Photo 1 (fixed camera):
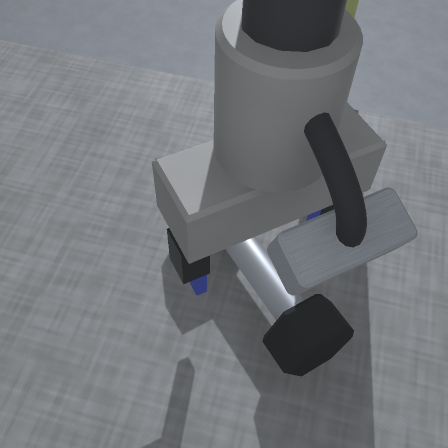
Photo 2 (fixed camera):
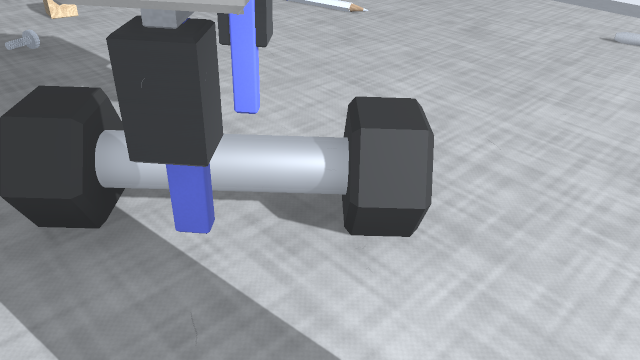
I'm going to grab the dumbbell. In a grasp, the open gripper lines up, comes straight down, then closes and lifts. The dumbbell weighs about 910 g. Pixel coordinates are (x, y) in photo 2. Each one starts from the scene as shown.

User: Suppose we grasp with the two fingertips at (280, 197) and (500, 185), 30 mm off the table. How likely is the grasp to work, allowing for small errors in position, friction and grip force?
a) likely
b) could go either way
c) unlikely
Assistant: c

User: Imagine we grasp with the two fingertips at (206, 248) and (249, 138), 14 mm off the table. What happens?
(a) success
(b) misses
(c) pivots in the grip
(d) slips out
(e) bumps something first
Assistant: a

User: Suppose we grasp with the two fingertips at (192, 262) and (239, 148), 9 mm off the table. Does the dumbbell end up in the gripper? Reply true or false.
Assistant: true
